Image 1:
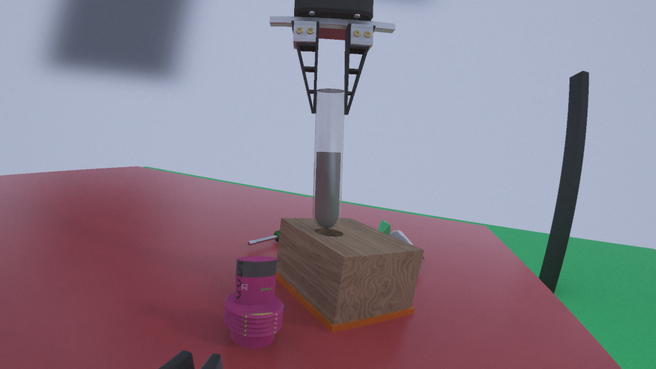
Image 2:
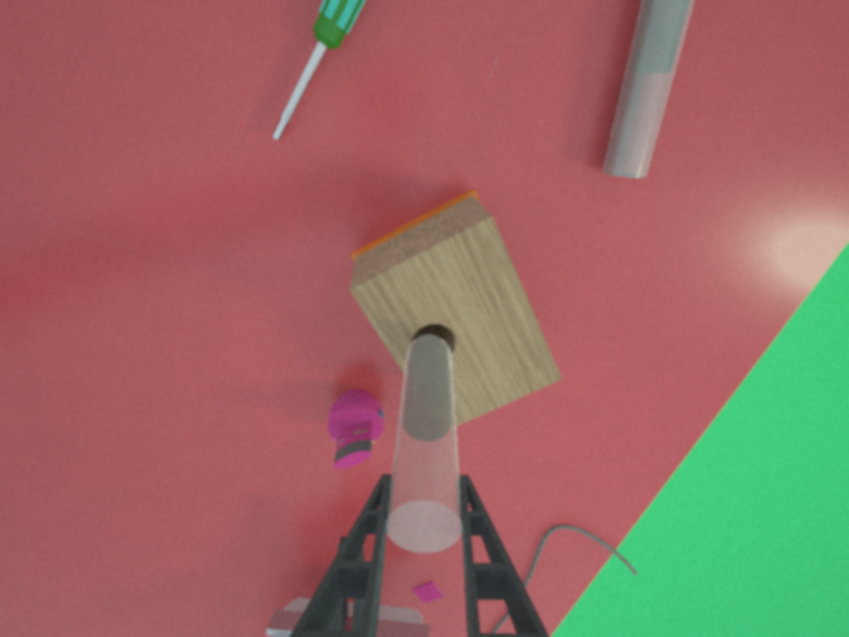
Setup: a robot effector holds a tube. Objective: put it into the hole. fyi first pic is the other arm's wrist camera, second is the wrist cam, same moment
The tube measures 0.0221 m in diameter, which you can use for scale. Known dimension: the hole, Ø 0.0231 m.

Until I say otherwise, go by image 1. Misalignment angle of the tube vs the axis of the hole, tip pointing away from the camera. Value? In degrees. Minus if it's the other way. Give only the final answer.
0
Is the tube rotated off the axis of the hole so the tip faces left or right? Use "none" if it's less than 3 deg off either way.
Right
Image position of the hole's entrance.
(328, 232)
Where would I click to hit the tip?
(326, 228)
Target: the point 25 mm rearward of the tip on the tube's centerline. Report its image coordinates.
(327, 197)
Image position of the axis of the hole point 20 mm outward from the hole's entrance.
(332, 207)
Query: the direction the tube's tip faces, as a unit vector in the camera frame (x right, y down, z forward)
[-0.03, 0.99, 0.12]
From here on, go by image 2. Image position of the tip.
(429, 346)
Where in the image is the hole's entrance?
(433, 343)
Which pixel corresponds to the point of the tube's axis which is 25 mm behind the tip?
(428, 373)
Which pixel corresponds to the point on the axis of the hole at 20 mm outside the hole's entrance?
(437, 364)
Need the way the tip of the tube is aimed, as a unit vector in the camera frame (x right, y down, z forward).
[0.01, -0.46, 0.89]
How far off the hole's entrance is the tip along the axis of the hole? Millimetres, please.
3 mm
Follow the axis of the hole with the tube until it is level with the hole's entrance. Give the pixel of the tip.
(428, 344)
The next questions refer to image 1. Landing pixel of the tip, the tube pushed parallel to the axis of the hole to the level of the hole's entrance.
(325, 232)
